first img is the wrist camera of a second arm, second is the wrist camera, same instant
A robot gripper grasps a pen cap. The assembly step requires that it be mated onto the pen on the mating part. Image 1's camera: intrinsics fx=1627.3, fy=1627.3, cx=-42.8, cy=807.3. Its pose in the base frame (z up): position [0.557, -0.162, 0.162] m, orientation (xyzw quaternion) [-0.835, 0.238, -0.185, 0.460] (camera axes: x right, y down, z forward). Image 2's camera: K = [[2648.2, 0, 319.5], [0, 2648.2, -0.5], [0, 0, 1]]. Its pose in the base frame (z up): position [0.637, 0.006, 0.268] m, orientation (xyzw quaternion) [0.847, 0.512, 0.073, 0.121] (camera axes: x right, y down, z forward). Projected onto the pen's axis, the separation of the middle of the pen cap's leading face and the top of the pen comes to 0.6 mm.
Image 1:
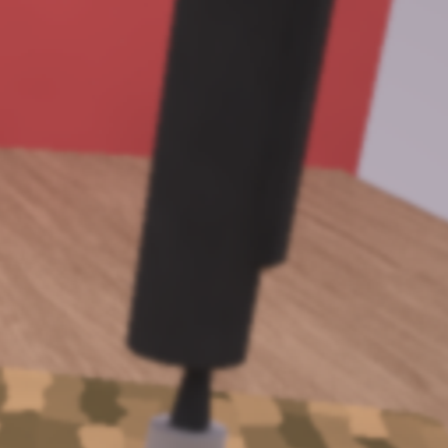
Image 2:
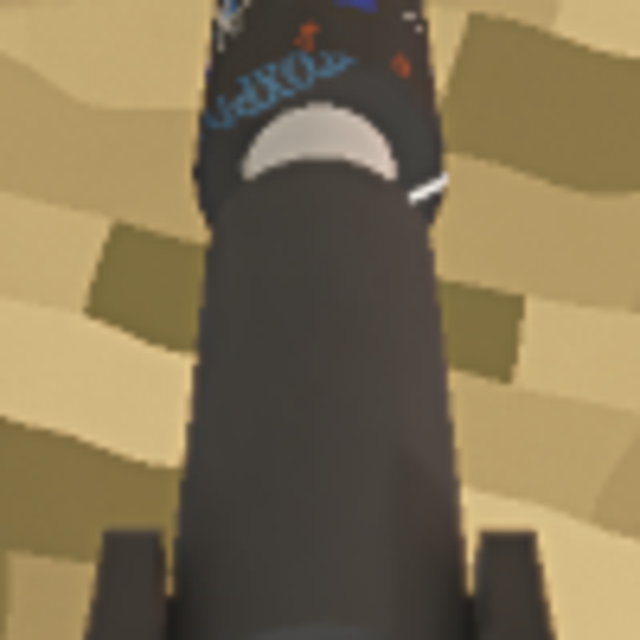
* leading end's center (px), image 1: (185, 353)
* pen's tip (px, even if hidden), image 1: (200, 359)
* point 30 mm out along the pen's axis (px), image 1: (246, 83)
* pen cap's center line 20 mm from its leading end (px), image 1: (214, 174)
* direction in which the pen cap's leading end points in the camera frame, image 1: [-0.09, 0.86, 0.51]
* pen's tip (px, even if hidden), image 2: (319, 287)
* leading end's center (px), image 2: (319, 262)
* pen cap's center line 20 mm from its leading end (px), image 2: (319, 397)
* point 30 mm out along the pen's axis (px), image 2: (319, 507)
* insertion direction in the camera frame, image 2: [0.00, -0.28, 0.96]
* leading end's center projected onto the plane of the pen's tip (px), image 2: (319, 258)
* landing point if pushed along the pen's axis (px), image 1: (184, 358)
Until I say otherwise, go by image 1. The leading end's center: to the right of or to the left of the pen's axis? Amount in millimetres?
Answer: 1.8 mm left
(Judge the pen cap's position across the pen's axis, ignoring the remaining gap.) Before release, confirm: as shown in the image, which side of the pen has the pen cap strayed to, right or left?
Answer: Left
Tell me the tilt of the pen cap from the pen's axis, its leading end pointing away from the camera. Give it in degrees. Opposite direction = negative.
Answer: 0
